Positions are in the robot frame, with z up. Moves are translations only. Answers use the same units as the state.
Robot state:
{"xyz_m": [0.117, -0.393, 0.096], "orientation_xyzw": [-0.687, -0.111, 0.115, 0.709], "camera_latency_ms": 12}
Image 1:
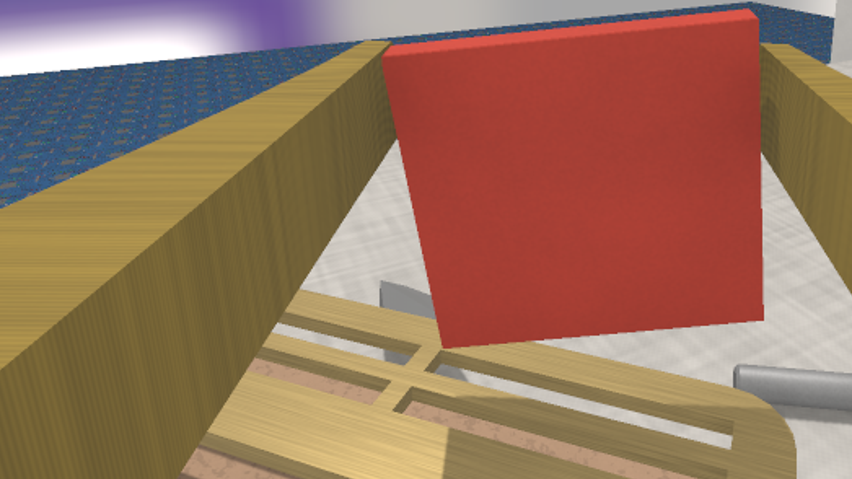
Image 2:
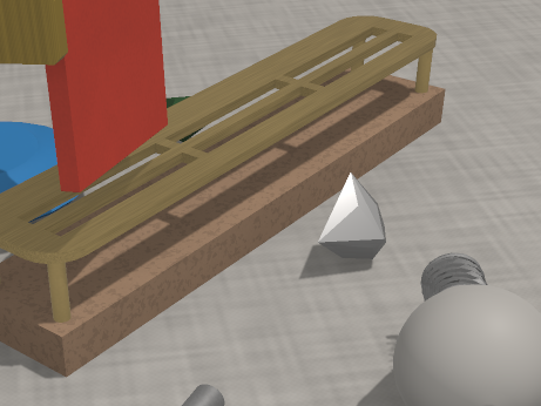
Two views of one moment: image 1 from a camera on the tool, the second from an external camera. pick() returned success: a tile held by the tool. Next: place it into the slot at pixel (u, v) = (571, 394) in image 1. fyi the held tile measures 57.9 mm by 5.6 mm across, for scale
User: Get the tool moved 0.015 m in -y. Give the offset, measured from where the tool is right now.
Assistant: [0.000, -0.015, 0.000]

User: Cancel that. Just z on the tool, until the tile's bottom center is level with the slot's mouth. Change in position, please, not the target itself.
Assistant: [0.000, 0.000, -0.014]
